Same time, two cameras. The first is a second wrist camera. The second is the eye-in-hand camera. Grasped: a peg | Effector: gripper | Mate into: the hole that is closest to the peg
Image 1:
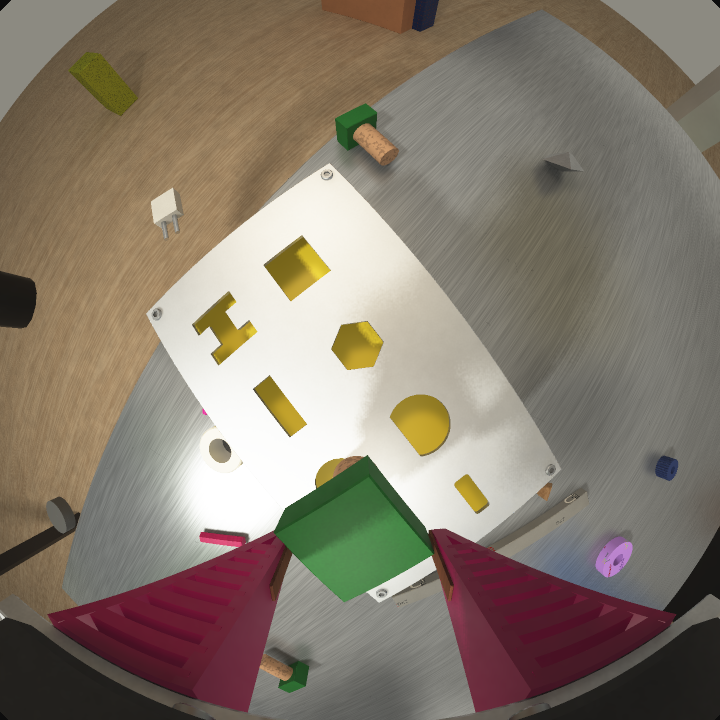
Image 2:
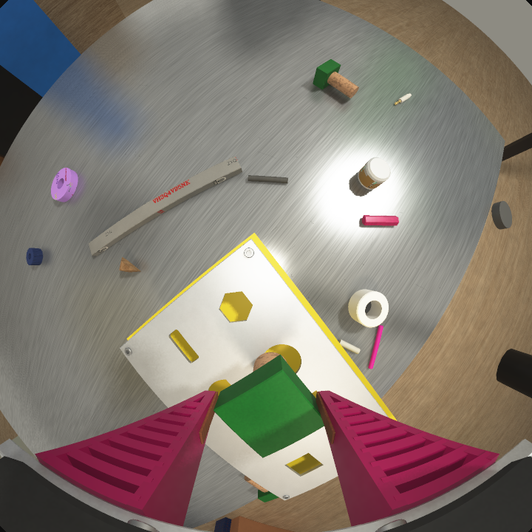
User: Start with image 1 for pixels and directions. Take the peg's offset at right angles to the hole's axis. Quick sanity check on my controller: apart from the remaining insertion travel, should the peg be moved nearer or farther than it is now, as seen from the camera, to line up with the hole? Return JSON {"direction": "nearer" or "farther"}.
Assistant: {"direction": "farther"}
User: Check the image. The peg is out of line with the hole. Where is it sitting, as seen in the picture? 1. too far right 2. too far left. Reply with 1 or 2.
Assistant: 1
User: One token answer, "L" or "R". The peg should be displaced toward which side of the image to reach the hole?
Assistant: L
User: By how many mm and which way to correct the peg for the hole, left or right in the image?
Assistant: 5.7 mm left
